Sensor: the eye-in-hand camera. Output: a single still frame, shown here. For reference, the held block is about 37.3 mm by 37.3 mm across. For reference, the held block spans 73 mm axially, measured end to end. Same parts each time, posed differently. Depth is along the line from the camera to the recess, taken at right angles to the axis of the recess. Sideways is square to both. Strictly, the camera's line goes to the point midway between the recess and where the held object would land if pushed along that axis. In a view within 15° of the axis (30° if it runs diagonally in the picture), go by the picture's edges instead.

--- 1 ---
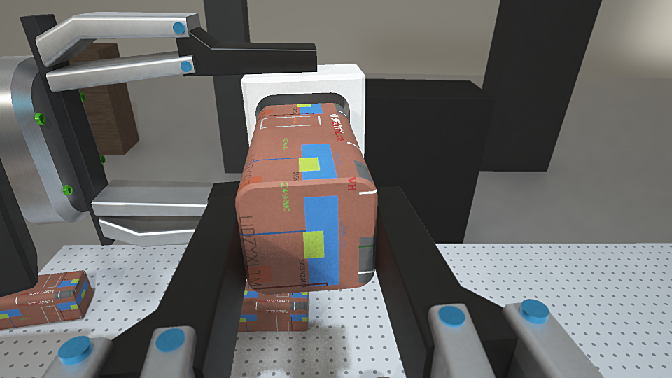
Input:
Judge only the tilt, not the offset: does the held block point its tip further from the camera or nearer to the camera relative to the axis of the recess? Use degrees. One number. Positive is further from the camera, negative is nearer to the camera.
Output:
-0.1
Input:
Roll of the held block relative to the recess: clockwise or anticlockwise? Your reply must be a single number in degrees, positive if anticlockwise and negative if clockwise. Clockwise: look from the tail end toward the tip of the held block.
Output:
0.0
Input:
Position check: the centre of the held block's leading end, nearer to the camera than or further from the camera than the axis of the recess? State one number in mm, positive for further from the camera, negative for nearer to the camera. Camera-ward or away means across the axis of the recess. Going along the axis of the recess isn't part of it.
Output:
0
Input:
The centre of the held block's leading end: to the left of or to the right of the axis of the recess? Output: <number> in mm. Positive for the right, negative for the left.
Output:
-1
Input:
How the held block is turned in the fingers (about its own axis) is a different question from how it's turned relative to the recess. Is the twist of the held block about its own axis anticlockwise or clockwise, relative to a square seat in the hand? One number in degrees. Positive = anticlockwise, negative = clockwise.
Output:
0.0

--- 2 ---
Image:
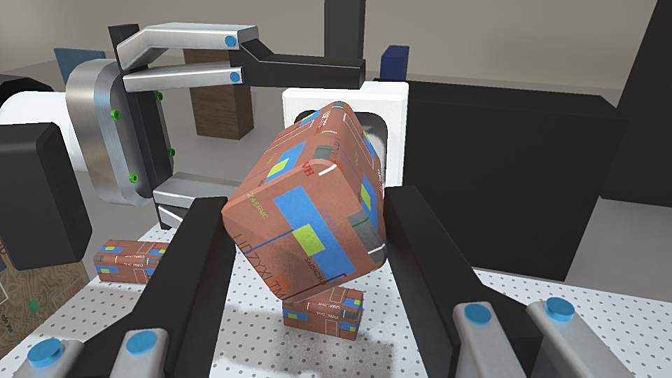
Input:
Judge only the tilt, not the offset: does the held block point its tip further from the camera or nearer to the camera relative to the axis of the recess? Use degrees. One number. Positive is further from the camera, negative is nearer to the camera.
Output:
5.9
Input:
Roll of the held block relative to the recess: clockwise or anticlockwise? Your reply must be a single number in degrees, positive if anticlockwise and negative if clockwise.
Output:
29.3
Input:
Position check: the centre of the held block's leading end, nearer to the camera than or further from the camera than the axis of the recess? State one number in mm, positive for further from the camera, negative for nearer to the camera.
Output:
0
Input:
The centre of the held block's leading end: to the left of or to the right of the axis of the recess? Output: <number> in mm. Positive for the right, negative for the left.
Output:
-5
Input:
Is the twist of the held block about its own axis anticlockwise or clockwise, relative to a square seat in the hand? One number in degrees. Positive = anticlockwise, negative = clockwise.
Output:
28.5

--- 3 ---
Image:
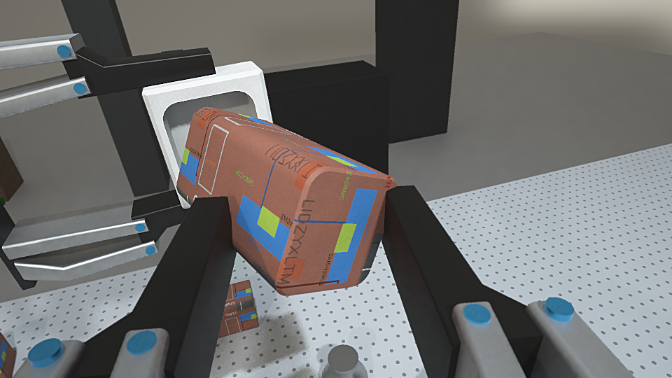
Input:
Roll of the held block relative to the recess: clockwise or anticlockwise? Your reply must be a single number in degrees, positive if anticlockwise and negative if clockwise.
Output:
-29.5
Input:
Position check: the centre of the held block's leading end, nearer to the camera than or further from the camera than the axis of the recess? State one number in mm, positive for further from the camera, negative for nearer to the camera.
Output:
-3
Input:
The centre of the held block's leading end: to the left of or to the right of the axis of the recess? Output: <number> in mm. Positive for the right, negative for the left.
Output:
2
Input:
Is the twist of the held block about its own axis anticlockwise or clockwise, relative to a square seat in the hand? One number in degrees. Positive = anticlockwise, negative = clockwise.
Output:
-24.1

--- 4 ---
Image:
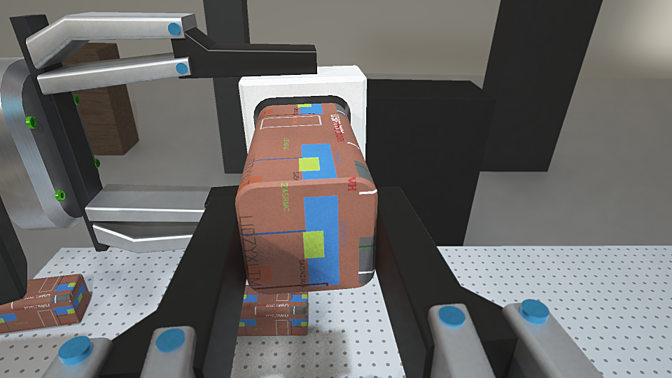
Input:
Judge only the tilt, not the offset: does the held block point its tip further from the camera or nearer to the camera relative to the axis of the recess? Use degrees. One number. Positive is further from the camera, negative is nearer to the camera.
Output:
0.0
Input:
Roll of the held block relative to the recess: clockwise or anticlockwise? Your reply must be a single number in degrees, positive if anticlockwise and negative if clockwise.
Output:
0.0
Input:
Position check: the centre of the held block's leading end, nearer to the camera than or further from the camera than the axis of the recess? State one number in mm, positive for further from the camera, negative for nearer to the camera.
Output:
0
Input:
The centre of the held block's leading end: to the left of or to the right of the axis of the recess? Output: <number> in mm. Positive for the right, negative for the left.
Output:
0
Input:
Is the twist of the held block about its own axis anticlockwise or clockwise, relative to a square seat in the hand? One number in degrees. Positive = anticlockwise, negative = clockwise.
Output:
0.0

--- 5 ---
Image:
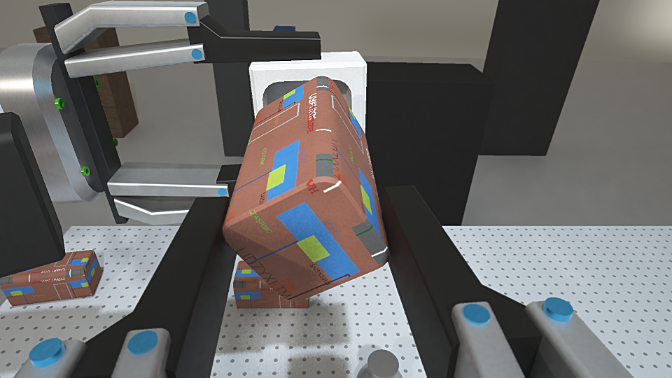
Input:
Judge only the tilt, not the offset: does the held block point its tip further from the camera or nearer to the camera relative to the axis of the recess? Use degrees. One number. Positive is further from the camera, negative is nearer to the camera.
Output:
-5.3
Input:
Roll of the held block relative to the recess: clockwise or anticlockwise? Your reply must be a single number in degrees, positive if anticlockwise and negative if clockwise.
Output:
29.3
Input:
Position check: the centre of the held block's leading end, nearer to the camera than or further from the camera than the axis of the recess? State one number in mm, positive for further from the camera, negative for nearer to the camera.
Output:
-6
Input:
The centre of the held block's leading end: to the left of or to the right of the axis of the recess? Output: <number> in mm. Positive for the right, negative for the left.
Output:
1
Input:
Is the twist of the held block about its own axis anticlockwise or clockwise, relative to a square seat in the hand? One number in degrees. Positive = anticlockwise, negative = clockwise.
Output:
29.5

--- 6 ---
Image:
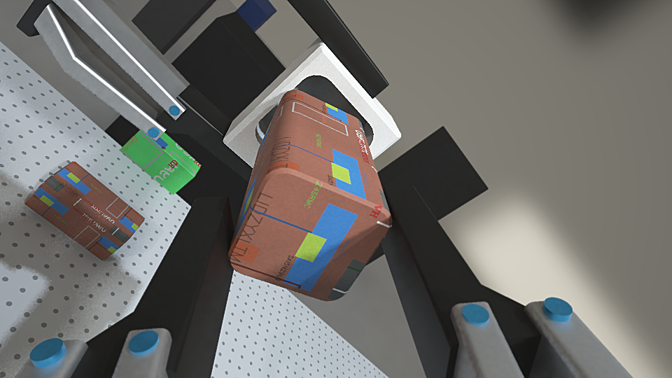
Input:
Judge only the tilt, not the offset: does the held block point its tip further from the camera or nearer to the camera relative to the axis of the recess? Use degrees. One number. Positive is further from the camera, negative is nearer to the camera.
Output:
0.0
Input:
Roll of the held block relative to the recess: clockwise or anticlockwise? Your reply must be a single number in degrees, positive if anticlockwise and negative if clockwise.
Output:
21.1
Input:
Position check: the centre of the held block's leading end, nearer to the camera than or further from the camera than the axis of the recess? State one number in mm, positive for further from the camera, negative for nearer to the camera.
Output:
2
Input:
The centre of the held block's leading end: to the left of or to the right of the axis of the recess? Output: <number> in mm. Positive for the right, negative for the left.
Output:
-2
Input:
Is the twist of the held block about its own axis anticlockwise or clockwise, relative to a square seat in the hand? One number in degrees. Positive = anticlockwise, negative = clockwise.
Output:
-28.0

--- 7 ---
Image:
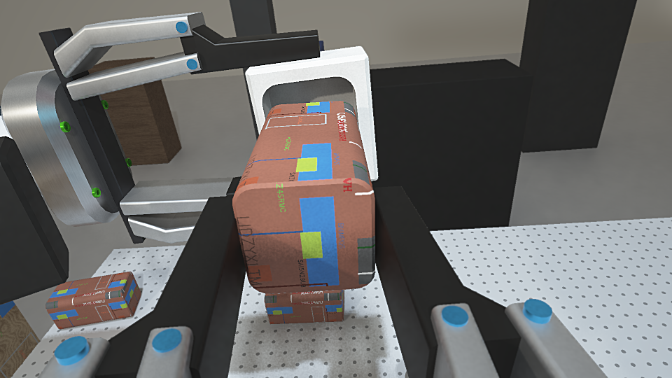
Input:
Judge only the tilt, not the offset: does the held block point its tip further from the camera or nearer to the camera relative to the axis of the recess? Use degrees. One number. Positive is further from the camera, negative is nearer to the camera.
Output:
-0.3
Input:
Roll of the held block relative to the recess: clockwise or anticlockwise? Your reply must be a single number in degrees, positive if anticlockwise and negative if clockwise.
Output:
-4.0
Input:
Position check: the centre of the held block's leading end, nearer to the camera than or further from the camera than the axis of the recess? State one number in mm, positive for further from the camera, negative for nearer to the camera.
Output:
4
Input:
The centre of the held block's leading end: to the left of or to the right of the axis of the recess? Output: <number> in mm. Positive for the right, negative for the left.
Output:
1
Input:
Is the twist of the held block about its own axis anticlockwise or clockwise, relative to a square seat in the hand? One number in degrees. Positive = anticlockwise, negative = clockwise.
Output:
2.2

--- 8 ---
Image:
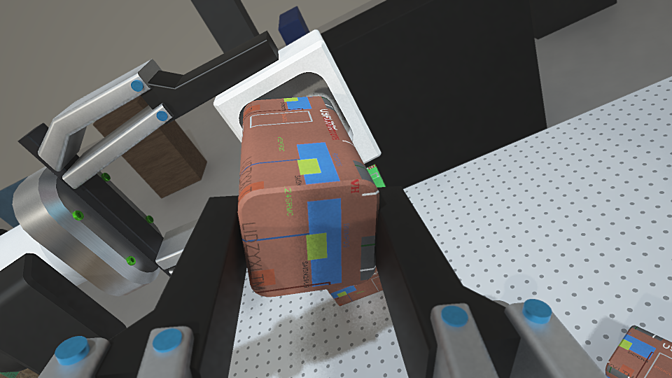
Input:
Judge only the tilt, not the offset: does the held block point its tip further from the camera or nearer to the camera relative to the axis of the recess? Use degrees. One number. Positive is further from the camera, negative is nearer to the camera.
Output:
1.2
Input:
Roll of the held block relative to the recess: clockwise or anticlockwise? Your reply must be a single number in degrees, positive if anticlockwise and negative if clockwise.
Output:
-26.8
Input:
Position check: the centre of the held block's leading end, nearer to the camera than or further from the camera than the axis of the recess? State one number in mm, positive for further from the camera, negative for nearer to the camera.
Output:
1
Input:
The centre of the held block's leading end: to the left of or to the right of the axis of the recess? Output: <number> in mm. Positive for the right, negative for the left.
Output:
-4
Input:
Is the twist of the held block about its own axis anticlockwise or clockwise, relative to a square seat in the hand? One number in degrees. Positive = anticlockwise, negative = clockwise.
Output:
0.0
